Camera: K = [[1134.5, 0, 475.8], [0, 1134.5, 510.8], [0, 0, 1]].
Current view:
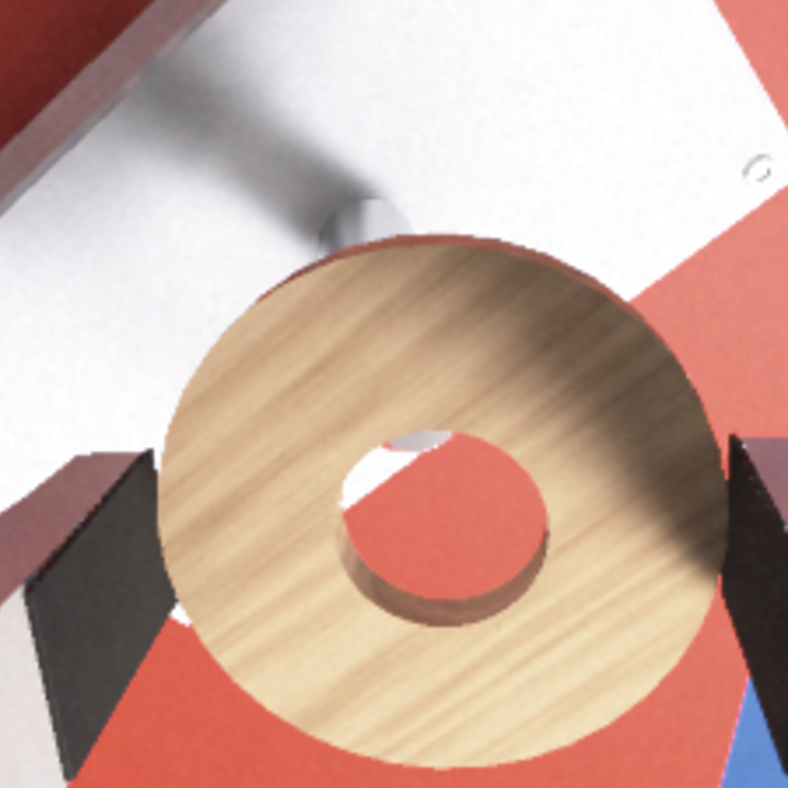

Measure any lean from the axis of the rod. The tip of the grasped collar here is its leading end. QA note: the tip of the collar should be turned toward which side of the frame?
Left
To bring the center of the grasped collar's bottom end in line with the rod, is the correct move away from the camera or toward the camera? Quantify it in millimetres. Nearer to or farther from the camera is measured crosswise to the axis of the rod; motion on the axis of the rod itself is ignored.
0.5 mm toward
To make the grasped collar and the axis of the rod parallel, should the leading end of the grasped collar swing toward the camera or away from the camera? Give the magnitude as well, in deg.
23.9 deg toward
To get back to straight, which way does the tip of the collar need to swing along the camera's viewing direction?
Toward the camera
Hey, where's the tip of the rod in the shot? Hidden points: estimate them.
(420, 422)
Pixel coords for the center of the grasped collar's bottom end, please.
(444, 507)
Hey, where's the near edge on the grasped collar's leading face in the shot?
(387, 237)
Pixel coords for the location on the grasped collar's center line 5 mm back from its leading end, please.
(441, 528)
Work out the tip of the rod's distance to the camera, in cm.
11.6 cm
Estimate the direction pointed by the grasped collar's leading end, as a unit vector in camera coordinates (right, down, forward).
[0.03, -0.40, 0.92]
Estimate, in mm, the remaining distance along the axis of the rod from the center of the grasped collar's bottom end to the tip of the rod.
12.1 mm
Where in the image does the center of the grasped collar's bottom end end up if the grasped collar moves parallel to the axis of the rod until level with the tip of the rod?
(420, 426)
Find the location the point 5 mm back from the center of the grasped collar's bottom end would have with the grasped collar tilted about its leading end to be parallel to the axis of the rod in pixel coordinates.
(455, 544)
